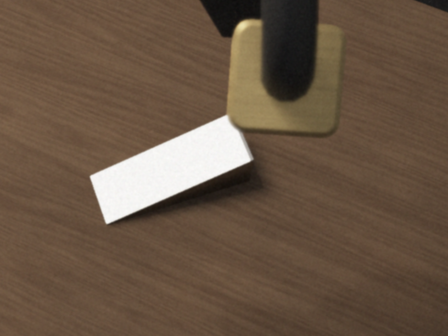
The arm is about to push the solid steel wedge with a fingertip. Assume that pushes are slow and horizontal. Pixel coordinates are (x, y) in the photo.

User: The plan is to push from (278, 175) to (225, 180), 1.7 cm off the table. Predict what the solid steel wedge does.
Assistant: It slides along with almost no turn.
